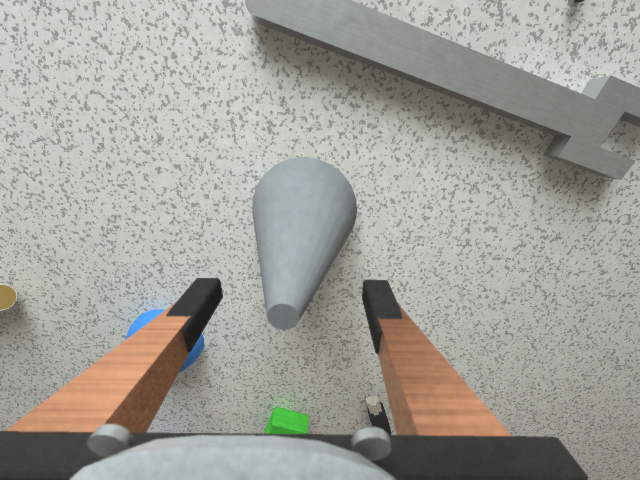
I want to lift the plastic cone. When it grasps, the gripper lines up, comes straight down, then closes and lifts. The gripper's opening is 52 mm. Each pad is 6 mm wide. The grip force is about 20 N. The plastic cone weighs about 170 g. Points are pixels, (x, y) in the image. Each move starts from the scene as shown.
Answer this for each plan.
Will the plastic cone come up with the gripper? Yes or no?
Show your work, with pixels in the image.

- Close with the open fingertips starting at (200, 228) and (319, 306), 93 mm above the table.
Way in: clear.
The fingers overlap it by 20 mm from their tips.
Width at the pads: 20 mm
Once gripped, the pads press on it about 15° from head-on.
Weight: about 170 g
Center of mass: (301, 227), 2 mm horizontally from the middle of where it's gripped
The pads can hold that.
Answer: Yes

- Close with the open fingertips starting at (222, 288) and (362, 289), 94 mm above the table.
Way in: clear.
The fingers overlap it by 18 mm from their tips.
Width at the pads: 19 mm
Once gripped, the pads press on it about 15° from head-on.
Weight: about 170 g
Center of mass: (301, 227), 2 mm horizontally from the middle of where it's gripped
The pads can hold that.
Answer: Yes

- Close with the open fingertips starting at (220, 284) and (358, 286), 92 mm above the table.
Way in: clear.
The fingers overlap it by 20 mm from their tips.
Width at the pads: 20 mm
Once gripped, the pads press on it about 15° from head-on.
Weight: about 170 g
Center of mass: (301, 227), 2 mm horizontally from the middle of where it's gripped
The pads can hold that.
Answer: Yes

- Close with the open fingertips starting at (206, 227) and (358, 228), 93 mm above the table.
Way in: clear.
Between the pads: nothing. They close 8 mm to the side of it.
Answer: No

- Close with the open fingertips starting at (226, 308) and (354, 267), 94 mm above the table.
Way in: clear.
The fingers overlap it by 19 mm from their tips.
Width at the pads: 19 mm
Once gripped, the pads press on it about 15° from head-on.
Weight: about 170 g
Center of mass: (301, 227), 2 mm horizontally from the middle of where it's gripped
The pads can hold that.
Answer: Yes
